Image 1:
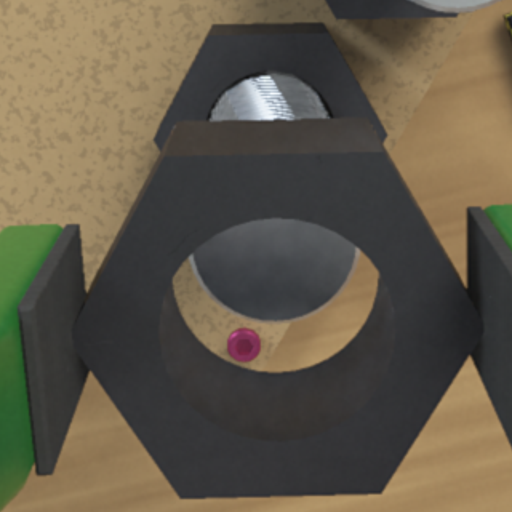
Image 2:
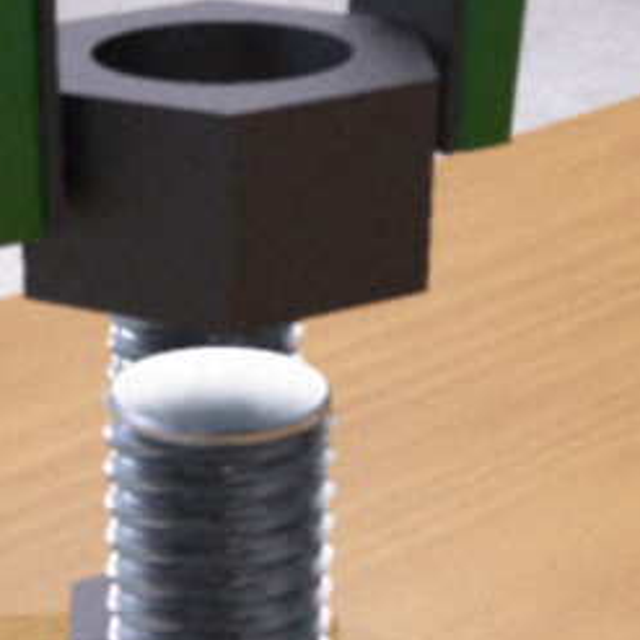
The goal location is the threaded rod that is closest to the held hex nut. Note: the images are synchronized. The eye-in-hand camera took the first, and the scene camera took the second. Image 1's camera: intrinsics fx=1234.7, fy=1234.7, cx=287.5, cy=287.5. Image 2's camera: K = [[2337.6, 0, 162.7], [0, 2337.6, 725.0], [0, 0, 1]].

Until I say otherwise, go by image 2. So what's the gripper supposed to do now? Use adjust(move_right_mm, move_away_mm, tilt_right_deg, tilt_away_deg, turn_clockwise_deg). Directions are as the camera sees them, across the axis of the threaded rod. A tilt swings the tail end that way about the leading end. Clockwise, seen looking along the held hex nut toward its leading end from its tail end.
adjust(-0.2, 0.2, 0, 0, 0)
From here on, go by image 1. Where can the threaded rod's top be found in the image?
(274, 243)
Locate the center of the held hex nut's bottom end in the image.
(275, 276)
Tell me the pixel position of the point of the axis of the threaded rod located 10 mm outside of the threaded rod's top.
(275, 269)
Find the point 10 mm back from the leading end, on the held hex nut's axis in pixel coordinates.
(276, 307)
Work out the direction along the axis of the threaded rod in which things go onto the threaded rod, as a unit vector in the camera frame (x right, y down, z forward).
[-0.02, -0.30, 0.95]
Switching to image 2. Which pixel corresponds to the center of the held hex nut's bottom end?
(221, 259)
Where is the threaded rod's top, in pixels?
(219, 387)
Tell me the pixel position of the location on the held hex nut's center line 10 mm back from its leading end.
(221, 139)
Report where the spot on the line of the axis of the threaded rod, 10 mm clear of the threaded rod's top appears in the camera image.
(219, 274)
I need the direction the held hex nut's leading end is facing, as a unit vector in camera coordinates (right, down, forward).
[0.01, 0.87, 0.50]
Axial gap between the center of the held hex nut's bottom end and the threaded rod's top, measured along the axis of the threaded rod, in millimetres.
11.3 mm
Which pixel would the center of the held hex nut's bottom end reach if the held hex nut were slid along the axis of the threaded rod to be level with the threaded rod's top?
(221, 388)
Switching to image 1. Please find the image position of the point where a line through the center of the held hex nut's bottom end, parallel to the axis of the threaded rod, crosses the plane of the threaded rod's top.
(274, 245)
